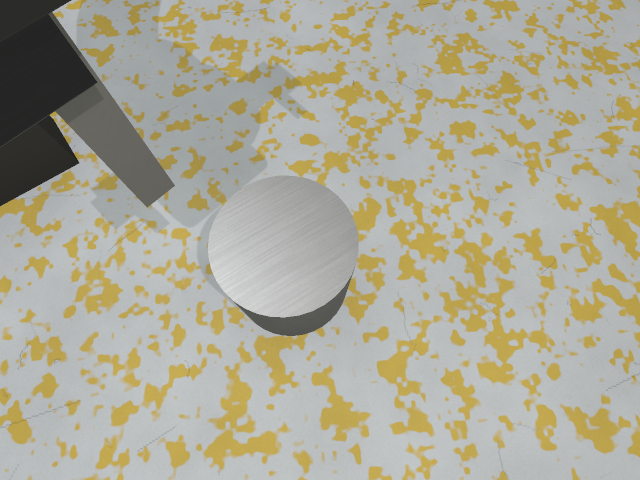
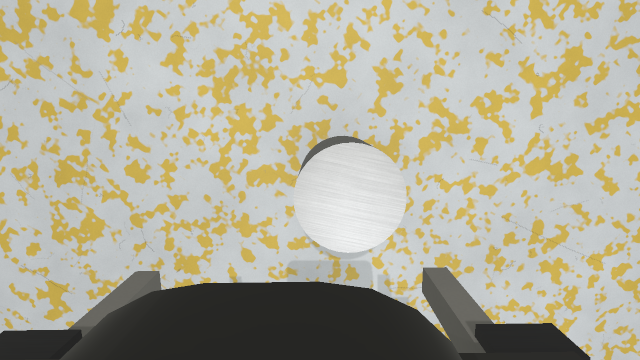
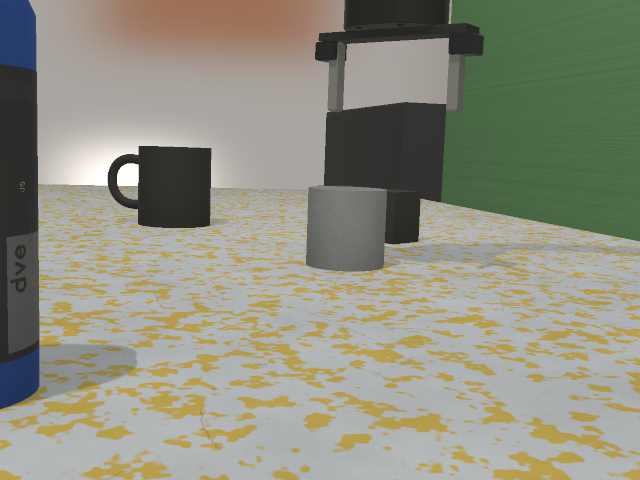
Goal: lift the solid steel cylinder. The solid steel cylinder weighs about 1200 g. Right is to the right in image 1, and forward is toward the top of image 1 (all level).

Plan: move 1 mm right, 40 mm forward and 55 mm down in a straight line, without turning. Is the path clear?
Yes
